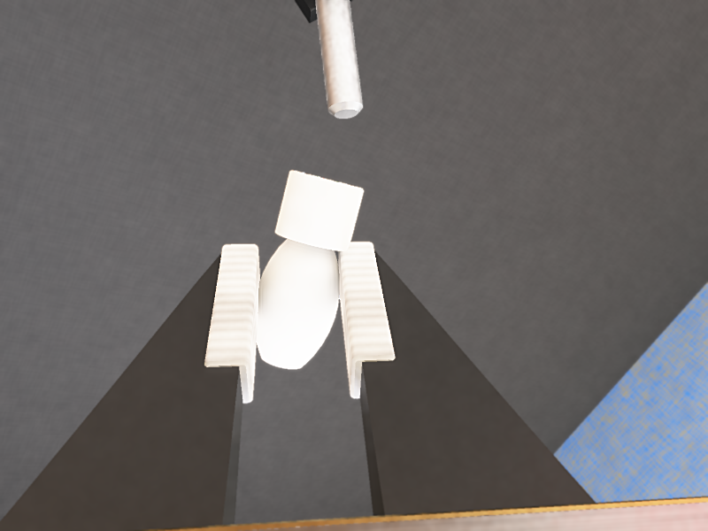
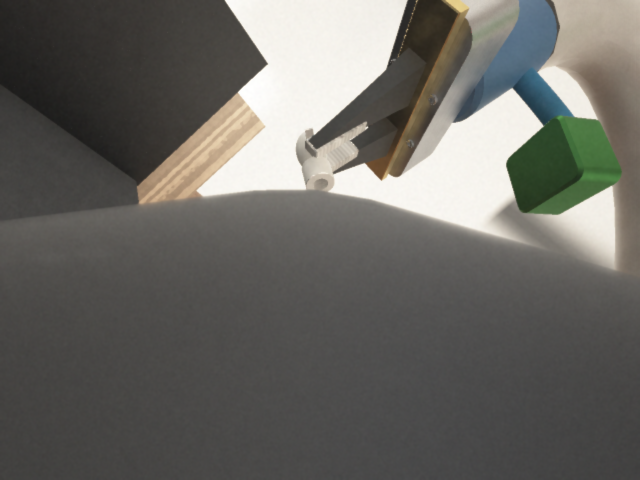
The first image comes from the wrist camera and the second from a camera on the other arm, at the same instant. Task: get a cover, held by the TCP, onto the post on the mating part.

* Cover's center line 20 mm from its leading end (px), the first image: (301, 282)
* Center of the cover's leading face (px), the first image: (327, 179)
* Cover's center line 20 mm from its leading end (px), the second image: (312, 156)
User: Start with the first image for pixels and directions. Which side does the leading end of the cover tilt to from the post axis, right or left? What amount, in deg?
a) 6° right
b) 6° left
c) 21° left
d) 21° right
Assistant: d
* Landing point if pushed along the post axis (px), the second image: (317, 208)
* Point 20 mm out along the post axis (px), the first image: (358, 217)
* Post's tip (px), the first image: (346, 114)
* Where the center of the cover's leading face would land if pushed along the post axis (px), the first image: (319, 115)
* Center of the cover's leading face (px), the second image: (320, 184)
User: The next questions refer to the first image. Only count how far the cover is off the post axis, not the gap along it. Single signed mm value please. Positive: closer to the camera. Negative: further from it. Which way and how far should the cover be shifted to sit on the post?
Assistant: -0.7
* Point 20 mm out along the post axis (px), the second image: (322, 164)
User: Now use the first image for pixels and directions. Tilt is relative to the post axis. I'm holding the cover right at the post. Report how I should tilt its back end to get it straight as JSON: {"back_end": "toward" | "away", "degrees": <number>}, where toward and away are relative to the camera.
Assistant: {"back_end": "toward", "degrees": 16}
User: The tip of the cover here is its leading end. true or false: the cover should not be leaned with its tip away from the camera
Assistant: false
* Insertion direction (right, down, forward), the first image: [-0.12, -0.98, 0.14]
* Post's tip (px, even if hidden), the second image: (317, 204)
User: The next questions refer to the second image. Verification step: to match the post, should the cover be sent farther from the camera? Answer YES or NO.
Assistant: NO
